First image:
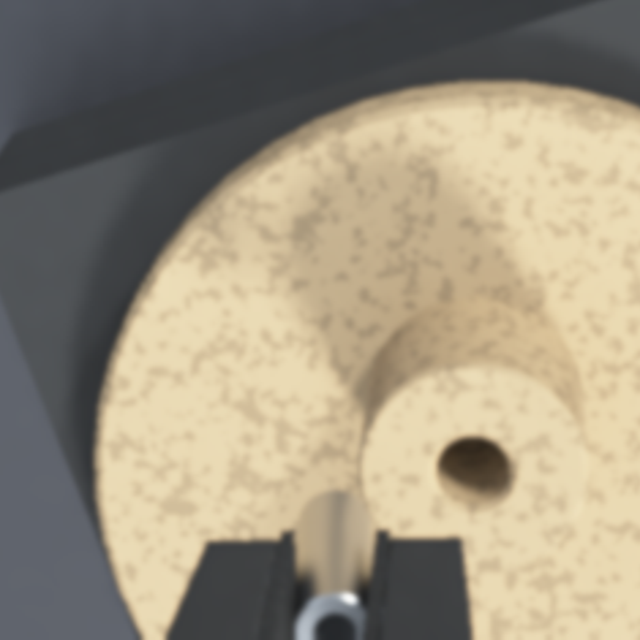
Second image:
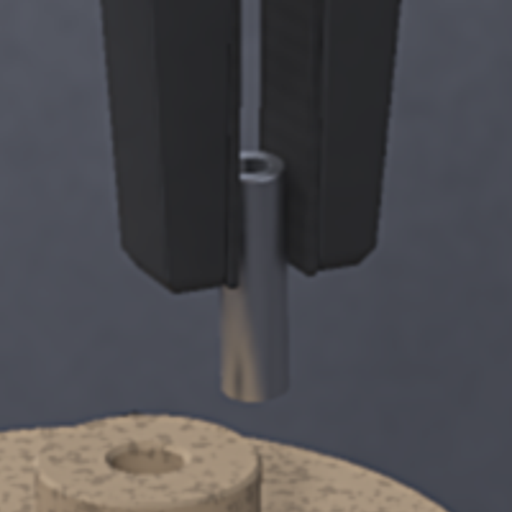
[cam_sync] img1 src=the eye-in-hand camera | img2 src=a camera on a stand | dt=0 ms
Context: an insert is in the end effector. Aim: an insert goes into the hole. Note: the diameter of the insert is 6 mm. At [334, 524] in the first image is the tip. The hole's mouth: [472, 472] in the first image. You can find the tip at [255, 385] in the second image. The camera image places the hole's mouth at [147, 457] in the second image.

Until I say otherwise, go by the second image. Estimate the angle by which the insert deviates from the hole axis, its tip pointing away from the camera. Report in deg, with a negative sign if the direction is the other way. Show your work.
If it were straight, the insert would be seen about 68° from end-on
It's seen about 62° from end-on
Its tail end leans 68 - 62 = 6° nearer to the camera, so its tip points further from the camera
Answer: +6

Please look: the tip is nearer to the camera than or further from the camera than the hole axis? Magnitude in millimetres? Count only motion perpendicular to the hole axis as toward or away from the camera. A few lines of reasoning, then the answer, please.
The second image: tip at [255, 385], hole at [147, 457]
The first image: tip at [334, 524], hole at [472, 472]
Let g be the gap along the axis, d the offset away from the second image's camera, and s the offset to the right in the second image
s ≈ 9.2 mm
In the second image it looks 6.3 mm out along the axis: 0.92 g + 0.39 d - 0.01 s = 6.3
In the first image it looks 4.7 mm out along the axis: 0.44 g + 0.84 d - 0.33 s = 4.7
Solving: g = 3.9 mm, d = 7.2 mm
Answer: further, 7.2 mm
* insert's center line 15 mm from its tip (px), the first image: [334, 600]
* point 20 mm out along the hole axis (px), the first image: [468, 591]
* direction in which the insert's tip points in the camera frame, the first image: [-0.04, -0.12, 0.99]
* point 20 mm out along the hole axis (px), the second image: [147, 235]
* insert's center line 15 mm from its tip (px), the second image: [251, 229]
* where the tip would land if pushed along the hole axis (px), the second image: [255, 424]
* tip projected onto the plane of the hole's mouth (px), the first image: [337, 503]
